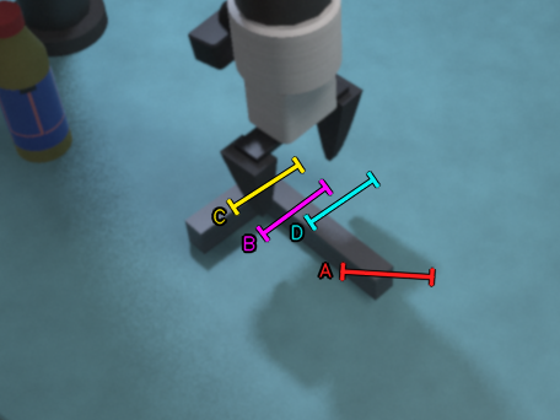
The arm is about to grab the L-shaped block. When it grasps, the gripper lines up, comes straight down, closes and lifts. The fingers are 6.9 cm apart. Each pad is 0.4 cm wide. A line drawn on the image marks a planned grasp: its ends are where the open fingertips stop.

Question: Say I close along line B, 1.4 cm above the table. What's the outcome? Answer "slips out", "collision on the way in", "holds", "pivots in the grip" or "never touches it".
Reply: holds
